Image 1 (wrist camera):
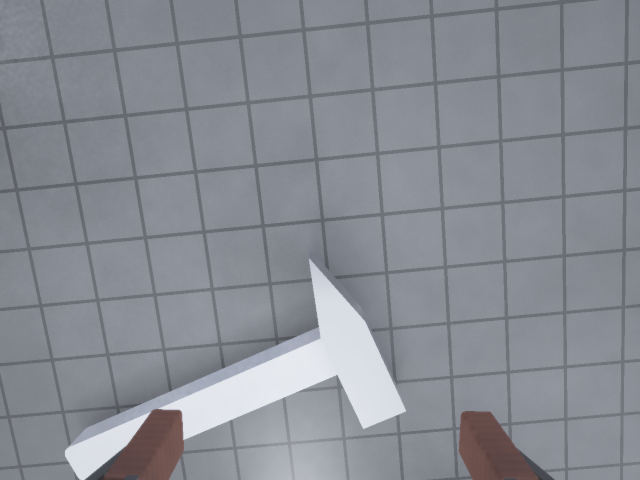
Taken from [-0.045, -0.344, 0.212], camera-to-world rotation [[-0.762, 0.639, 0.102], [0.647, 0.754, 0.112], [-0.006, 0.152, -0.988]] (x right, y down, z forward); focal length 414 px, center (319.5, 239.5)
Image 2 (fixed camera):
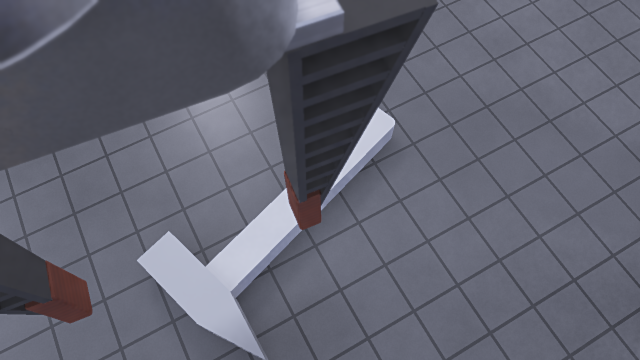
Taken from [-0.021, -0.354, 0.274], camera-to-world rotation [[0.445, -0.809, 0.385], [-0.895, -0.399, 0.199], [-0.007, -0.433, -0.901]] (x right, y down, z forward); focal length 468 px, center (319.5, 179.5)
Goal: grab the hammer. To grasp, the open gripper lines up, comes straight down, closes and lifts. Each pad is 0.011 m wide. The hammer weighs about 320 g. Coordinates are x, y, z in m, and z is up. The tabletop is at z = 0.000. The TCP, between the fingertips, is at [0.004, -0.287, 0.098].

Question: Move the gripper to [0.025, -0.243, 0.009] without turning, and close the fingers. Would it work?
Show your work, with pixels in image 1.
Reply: Open fingertips: [267, 408] and [423, 409]
Their height above the table: 0.009 m
Way in: a finger hits the hammer at [263, 405].
Answer: No.

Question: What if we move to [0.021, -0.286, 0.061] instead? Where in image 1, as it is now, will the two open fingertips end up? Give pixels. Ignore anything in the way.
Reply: [184, 399] and [393, 401]

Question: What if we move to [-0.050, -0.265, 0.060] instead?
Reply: [359, 326] and [574, 327]
